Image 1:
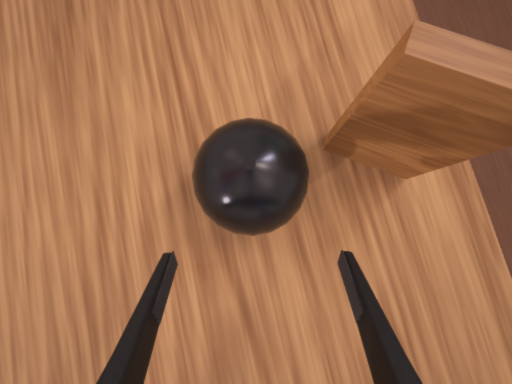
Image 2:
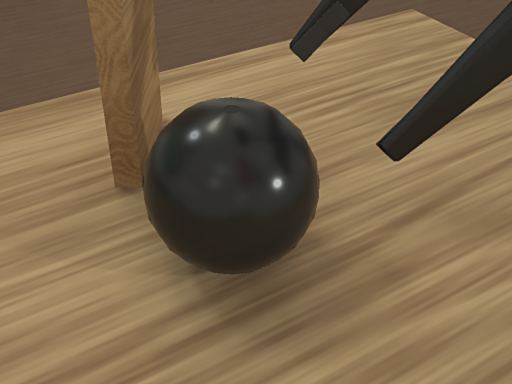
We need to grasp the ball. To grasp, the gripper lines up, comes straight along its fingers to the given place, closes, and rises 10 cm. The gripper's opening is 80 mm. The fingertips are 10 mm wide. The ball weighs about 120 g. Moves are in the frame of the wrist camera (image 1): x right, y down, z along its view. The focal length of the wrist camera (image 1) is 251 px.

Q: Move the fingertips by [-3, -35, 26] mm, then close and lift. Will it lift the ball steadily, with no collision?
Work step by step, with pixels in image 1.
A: Open fingertips: [184, 188] and [318, 186]
Their height above the table: 47 mm
Way in: clear.
The fingers overlap it by 23 mm from their tips.
Width at the pads: 67 mm
Once gripped, the pads press on it about 15° from head-on.
Weight: about 120 g
Center of mass: [250, 177]
The pads can hold that.
Answer: Yes

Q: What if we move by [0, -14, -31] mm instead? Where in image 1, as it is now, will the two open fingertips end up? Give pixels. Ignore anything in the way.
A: [149, 240] and [366, 239]

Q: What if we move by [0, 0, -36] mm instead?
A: [142, 285] and [373, 283]
